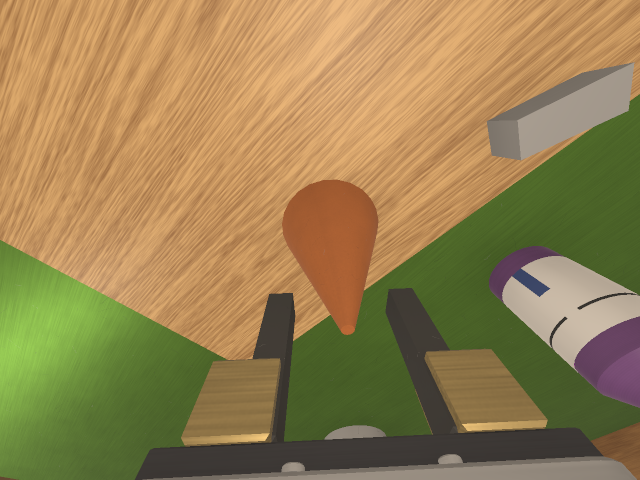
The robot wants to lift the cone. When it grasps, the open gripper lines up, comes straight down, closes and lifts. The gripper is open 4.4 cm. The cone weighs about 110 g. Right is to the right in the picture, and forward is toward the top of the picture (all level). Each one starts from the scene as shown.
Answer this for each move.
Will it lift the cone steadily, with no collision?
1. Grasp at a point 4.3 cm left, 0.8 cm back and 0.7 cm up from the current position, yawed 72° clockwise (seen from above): No
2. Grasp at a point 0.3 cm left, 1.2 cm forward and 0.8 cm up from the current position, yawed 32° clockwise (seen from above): Yes
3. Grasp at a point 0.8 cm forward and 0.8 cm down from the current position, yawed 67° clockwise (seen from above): Yes
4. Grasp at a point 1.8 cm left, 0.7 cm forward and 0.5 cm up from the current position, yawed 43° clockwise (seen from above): No
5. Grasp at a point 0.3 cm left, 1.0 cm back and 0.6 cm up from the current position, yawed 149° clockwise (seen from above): No
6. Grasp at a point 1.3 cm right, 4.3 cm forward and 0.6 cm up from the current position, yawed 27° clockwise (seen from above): No
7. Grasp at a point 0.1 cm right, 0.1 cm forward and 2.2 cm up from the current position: No
